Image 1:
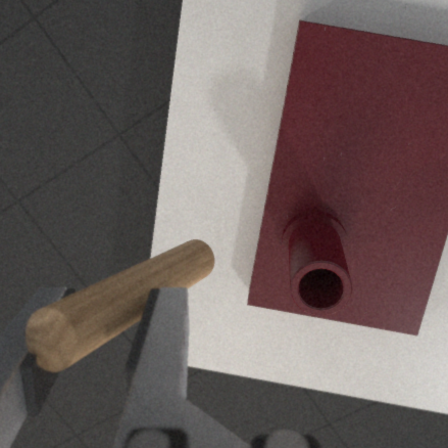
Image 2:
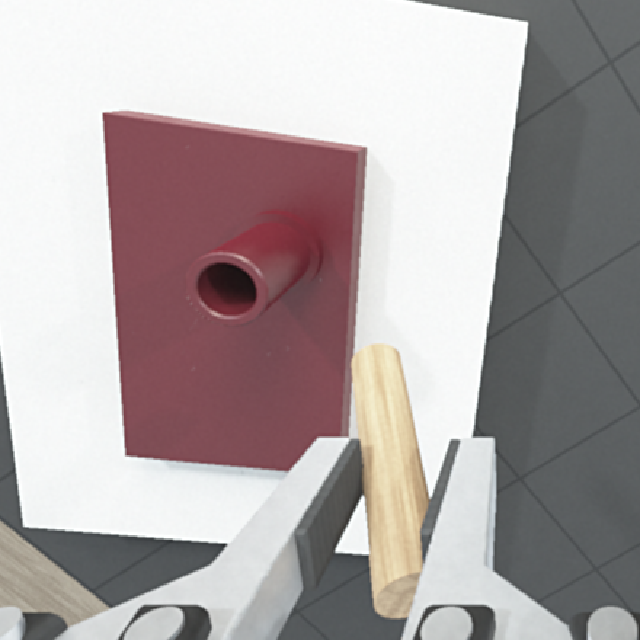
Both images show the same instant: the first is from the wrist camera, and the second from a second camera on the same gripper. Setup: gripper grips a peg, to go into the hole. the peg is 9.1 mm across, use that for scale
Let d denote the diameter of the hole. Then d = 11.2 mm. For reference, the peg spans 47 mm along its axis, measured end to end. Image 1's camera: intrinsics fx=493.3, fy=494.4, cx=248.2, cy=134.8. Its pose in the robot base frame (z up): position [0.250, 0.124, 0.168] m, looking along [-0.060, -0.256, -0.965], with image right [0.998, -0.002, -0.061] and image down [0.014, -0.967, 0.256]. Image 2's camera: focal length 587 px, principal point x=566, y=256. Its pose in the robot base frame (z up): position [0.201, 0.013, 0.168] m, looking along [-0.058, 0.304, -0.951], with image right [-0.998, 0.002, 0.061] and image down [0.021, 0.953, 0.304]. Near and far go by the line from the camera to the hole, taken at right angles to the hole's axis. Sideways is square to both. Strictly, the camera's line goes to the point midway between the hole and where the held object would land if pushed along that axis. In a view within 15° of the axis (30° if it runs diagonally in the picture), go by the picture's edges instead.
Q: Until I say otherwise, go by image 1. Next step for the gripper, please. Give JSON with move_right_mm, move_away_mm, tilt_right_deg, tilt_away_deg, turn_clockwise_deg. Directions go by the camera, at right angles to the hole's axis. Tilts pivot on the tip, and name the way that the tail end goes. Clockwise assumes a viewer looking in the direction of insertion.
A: {"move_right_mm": 30.4, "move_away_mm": 10.5, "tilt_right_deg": 18, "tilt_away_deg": 13, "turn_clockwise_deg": 0}
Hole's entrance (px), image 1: x=321, y=289
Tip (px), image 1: x=196, y=259
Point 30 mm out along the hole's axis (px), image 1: x=333, y=376
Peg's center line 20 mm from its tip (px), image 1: x=150, y=284
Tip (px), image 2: x=376, y=362
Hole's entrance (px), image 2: x=226, y=290
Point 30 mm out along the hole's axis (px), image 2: x=125, y=364
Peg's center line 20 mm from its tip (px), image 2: x=388, y=440
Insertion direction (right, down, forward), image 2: [-0.06, -0.30, 0.95]
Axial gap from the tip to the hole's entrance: 8.4 mm
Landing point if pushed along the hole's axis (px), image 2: x=386, y=342
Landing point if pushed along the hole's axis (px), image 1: x=202, y=242

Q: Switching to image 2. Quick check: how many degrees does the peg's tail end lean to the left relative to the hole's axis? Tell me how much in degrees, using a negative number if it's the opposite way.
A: -22

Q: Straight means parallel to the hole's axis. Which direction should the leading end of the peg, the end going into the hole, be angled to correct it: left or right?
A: right
